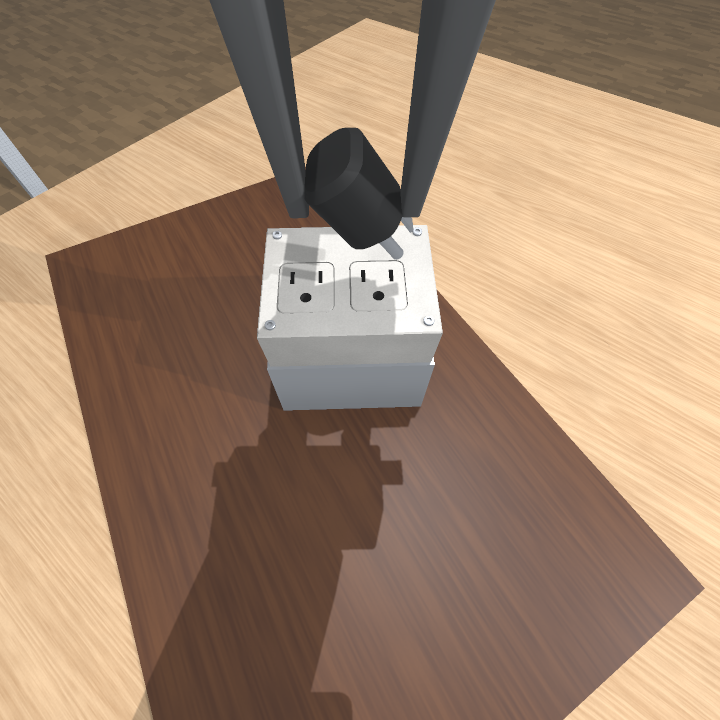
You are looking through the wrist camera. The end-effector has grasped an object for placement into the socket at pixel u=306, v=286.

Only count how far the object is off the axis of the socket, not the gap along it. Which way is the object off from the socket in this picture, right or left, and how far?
Right, 38.7 mm
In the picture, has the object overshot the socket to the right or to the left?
It has overshot to the right.
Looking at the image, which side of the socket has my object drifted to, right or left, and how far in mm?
Right, 38.7 mm
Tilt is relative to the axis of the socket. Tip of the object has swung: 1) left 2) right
2
